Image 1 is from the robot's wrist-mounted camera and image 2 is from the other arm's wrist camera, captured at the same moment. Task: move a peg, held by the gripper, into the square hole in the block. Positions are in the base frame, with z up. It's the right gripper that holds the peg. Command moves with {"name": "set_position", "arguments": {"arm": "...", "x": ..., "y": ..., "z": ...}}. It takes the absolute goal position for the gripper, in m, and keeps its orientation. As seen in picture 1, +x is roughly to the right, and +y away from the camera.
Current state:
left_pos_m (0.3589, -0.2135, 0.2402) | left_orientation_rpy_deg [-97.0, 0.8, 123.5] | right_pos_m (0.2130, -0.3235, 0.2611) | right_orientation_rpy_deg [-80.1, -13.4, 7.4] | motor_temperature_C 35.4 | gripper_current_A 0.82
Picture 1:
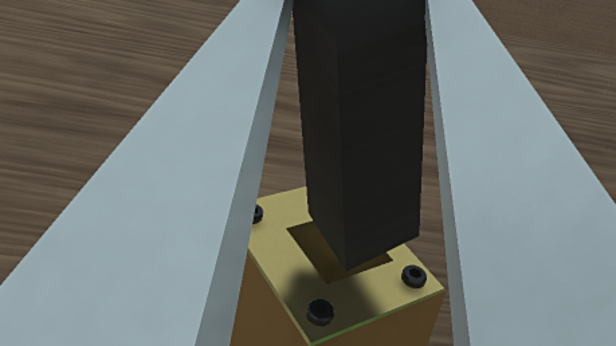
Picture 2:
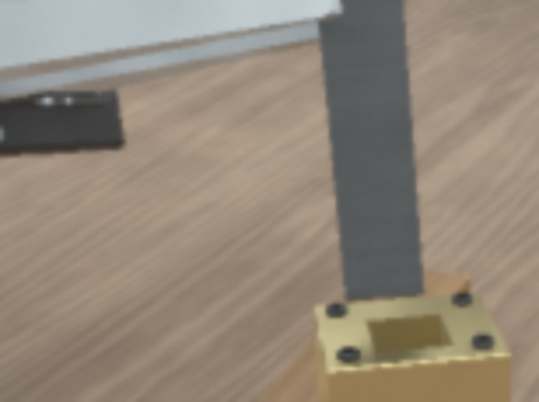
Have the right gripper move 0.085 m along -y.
{"name": "set_position", "arguments": {"arm": "right", "x": 0.2130, "y": -0.4085, "z": 0.2611}}
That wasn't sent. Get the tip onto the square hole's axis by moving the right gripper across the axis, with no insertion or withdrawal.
{"name": "set_position", "arguments": {"arm": "right", "x": 0.2091, "y": -0.3195, "z": 0.2611}}
